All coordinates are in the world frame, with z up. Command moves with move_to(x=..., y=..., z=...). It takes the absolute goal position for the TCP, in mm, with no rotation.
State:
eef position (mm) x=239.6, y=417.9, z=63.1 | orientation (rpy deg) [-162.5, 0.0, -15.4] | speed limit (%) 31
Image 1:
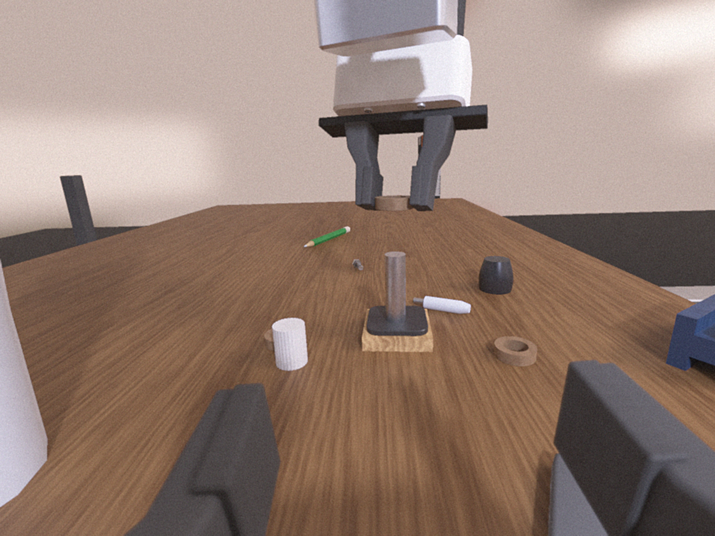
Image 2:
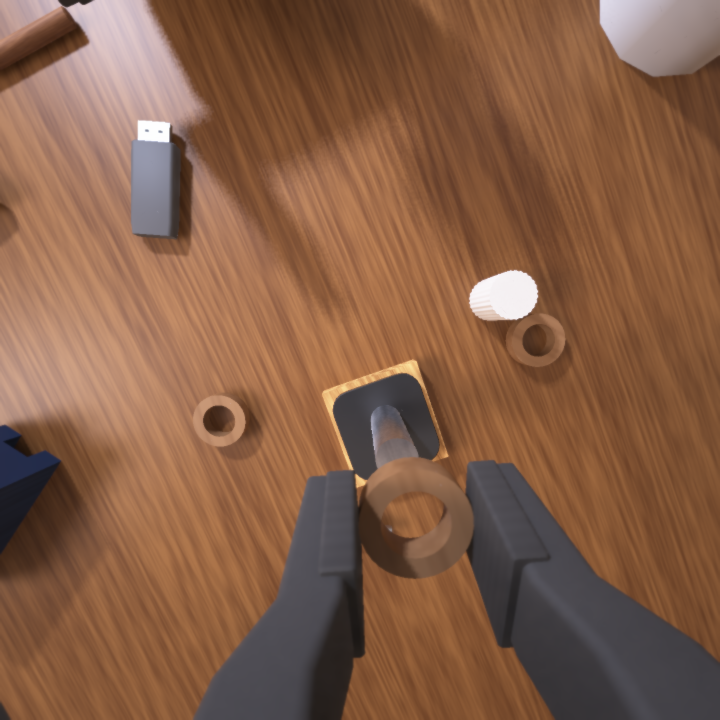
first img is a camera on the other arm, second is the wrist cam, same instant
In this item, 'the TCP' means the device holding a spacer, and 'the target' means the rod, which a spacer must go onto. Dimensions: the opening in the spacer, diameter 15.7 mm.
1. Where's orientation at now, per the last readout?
[-162.5, 0.0, -15.4]
